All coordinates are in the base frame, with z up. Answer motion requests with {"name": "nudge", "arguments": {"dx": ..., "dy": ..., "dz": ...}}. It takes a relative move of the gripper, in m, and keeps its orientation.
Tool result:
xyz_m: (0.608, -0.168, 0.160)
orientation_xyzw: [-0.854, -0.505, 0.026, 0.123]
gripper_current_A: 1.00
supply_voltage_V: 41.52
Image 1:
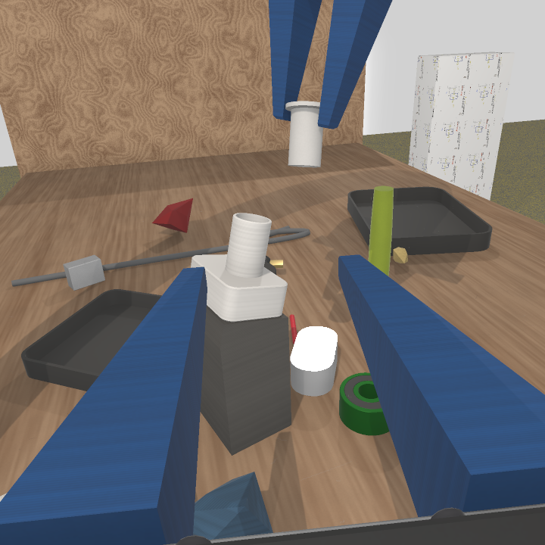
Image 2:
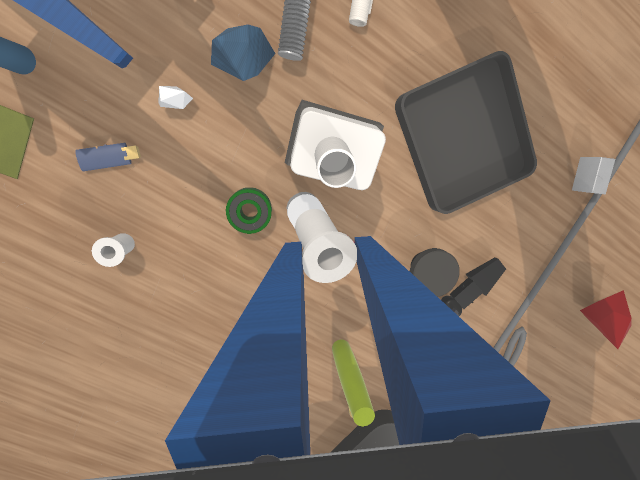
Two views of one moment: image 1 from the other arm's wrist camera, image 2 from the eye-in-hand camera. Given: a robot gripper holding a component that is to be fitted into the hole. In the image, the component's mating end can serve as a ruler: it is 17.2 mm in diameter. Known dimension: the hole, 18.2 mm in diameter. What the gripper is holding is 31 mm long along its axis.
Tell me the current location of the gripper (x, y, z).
(0.608, -0.168, 0.160)
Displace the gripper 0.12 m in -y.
{"name": "nudge", "arguments": {"dx": 0.000, "dy": -0.120, "dz": 0.000}}
